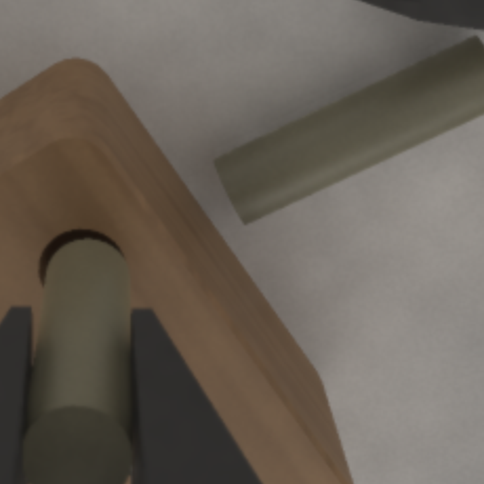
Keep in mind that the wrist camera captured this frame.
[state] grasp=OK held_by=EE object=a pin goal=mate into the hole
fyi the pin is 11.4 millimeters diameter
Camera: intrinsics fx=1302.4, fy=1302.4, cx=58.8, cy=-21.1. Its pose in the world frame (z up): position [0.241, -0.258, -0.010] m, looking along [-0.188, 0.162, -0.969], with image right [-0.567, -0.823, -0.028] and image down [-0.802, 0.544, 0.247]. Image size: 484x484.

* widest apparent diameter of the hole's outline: 88 px
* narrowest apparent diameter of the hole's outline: 80 px
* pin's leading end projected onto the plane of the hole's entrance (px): [88, 269]
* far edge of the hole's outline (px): [81, 309]
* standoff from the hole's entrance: 2.9 mm

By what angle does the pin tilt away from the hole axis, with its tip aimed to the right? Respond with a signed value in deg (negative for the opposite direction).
1
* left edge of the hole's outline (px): [38, 268]

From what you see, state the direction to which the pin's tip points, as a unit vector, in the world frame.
[-0.07, 0.02, -1.00]

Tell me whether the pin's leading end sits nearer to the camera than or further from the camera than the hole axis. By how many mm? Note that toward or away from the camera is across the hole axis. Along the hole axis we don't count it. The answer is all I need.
nearer, 0.1 mm
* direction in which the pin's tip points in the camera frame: [0.05, -0.18, 0.98]

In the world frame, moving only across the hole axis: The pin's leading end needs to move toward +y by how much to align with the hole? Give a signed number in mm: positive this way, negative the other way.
0.7
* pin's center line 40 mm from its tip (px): [78, 435]

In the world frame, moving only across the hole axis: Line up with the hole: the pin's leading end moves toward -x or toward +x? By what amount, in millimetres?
+x, 0.4 mm

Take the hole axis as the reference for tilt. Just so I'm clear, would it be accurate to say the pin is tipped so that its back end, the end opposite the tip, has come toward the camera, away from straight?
Yes

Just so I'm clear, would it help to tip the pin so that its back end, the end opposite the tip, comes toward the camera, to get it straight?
No
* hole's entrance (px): [82, 269]

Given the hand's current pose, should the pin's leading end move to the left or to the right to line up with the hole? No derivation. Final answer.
left

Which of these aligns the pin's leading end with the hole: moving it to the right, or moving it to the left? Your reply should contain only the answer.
left

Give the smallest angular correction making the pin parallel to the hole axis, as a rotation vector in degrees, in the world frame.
[-1, -4, 0]
